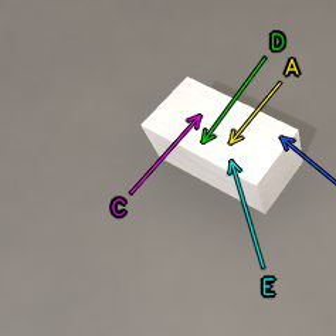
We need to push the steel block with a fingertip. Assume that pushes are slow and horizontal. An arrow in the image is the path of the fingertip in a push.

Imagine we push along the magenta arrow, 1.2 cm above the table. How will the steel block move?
It slides, and turns clockwise by about 45° (seen from above).
